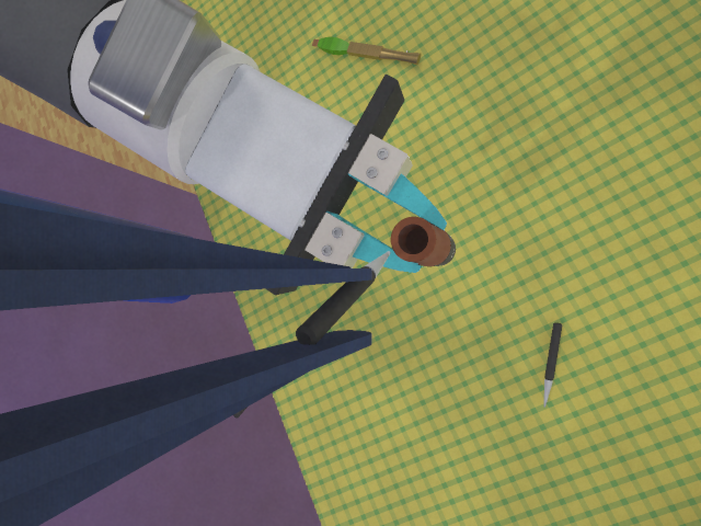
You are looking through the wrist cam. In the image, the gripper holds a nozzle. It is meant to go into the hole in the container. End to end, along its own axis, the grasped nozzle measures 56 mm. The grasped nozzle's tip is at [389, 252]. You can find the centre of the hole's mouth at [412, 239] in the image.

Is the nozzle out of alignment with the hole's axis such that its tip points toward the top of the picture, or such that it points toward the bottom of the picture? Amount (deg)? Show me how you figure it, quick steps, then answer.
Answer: Tip at [389, 252]
50 mm back along its center line: [316, 326]
If it were straight, that would be at [351, 248]
The difference has a component of 80.0 px toward the bottom of the picture
At about 4.23 px/mm, that's 80.0 / 4.23 = 18.9 mm
Its rear end leans asin(18.9 / 50) = 22° that way, so its tip points toward the top of the picture
Final answer: up, 22°
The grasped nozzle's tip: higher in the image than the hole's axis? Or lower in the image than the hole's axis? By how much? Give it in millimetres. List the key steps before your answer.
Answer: Tip at [389, 252], hole at [412, 239]
Gap along the axis ≈ 0.4 mm
Pushed straight in, it lands at [389, 252]
Its miss has a component of 13.1 px toward the bottom of the picture
Scale that way ≈ 3.05 px/mm
Offset = 13.1 / 3.05 = 4.3 mm
Final answer: lower, 4.3 mm
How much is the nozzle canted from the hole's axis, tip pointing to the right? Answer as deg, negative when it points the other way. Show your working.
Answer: Tip at [389, 252]
50 mm back along its center line: [316, 326]
If it were straight, that would be at [351, 248]
The difference has a component of 40.6 px to the left
At about 4.06 px/mm, that's 40.6 / 4.06 = 10.0 mm
Its rear end leans asin(10.0 / 50) = 12° that way, so its tip points to the right
Final answer: 12
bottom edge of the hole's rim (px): [412, 254]
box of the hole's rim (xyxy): [398, 224, 428, 254]
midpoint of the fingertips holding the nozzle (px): [358, 304]
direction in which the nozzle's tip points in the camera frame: [0.42, -0.38, 0.83]
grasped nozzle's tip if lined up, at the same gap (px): [412, 239]
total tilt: 25°
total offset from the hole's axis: 8.9 mm
